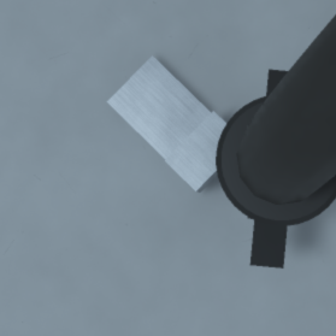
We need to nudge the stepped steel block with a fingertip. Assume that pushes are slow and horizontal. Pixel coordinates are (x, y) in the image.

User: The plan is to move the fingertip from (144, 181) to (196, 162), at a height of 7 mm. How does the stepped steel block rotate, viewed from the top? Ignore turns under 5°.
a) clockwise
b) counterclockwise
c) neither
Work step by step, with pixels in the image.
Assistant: In the image, it goes mostly right.
The center of mass is at (191, 139).
The push's line passes below the center of mass.
Pushing right, below the center of mass, turns it counterclockwise.
Answer: b
